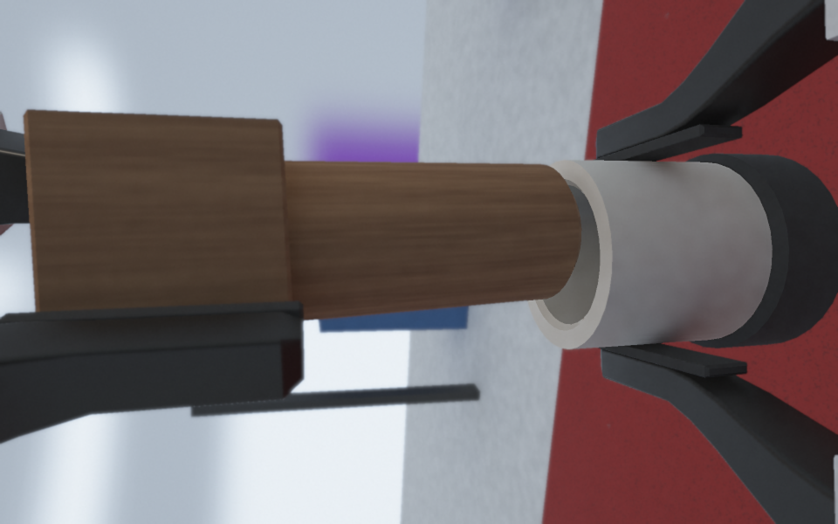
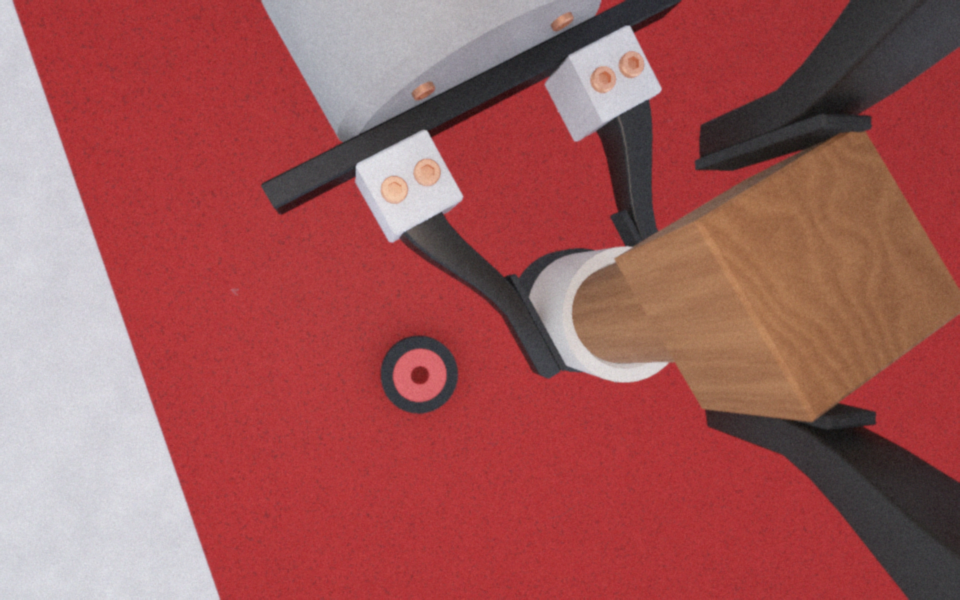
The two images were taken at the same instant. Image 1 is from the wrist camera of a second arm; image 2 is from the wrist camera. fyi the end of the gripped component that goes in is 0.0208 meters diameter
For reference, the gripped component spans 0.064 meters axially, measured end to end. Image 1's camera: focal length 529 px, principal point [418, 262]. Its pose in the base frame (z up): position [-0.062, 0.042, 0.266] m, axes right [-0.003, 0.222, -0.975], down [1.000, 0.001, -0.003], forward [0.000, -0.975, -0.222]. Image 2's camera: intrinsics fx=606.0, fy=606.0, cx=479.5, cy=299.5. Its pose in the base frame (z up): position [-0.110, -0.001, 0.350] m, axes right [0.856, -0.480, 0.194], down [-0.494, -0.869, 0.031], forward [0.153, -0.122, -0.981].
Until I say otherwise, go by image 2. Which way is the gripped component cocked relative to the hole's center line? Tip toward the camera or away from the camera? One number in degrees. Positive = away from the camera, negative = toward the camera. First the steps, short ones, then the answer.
If it were straight, the gripped component would be seen about 25° from end-on
It's seen about 23° from end-on
Its back end leans 25 - 23 = 2° toward the camera, so its tip points away from the camera
Answer: 2

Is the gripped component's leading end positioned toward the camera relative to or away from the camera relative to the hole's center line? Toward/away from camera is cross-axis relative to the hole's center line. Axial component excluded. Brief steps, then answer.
Image 2: tip at [615, 315], hole at [626, 314]
Image 1: tip at [546, 231], hole at [558, 254]
Let g be the gap along the axis, d the offset away from image 2's camera, and s the offset downward in image 2
s ≈ 0.3 mm
In image 2 it looks -2.4 mm out along the axis: 0.44 g + 0.9 d = -2.4
In image 1 it looks 1.8 mm out along the axis: 0.89 g + 0.26 d + 0.38 s = 1.8
Solving: g = 3.1 mm, d = -4.2 mm
Answer: toward

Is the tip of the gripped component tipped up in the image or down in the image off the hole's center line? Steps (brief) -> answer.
Tip at [615, 315]
50 mm back along its center line: [761, 282]
If it were straight, that would be at [777, 330]
The difference has a component of 46.8 px up in the image
At about 7.43 px/mm, that's 46.8 / 7.43 = 6.3 mm
Its back end leans asin(6.3 / 50) = 7° that way, so its tip points down in the image
Answer: down
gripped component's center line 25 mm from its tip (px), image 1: [393, 237]
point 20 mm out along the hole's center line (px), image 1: [438, 257]
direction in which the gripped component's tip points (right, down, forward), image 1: [0.94, -0.05, 0.35]
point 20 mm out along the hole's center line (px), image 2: [674, 319]
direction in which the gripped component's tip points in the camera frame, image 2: [-0.18, 0.11, 0.98]
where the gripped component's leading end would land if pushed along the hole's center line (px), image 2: [609, 314]
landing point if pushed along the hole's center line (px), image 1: [564, 231]
